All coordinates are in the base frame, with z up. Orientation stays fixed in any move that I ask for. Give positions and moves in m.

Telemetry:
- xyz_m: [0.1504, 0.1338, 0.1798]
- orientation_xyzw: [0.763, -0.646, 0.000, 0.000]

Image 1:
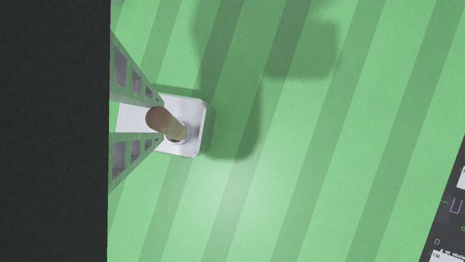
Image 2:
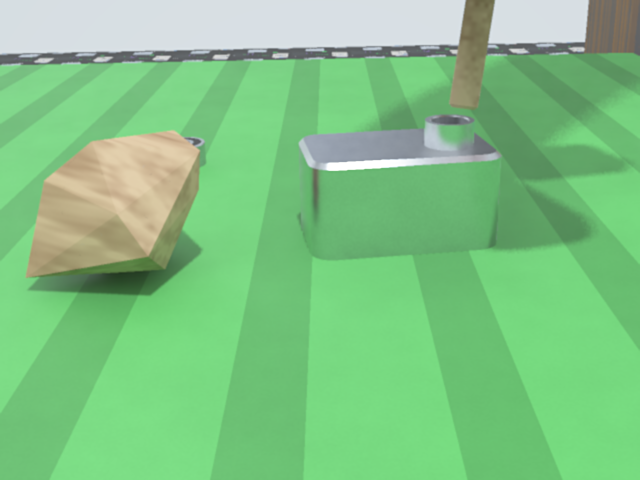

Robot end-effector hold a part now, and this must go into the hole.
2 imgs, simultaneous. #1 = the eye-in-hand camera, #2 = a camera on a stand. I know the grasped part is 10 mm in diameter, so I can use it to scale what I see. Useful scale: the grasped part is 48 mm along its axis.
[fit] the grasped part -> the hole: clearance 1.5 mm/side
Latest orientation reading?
[0.763, -0.646, 0.000, 0.000]

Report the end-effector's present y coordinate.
0.1338 m
